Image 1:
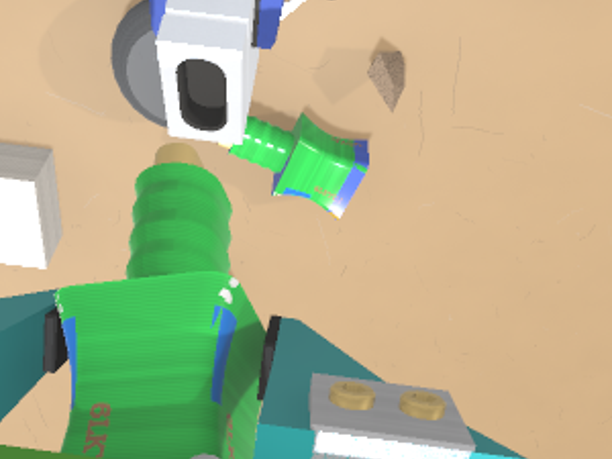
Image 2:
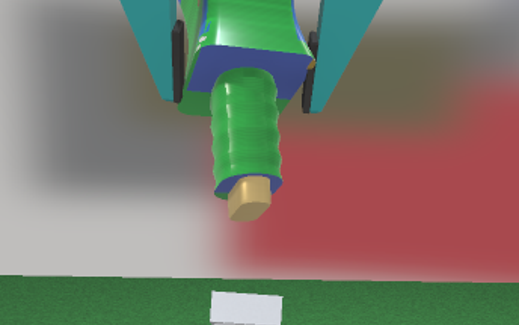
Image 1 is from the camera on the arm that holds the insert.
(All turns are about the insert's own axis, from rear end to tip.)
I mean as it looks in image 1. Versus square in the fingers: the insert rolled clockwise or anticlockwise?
anticlockwise

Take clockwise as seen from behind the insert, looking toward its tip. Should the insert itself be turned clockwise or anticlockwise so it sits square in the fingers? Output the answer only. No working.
clockwise

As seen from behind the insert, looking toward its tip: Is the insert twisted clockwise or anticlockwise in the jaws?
anticlockwise

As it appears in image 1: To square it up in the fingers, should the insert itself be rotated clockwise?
yes
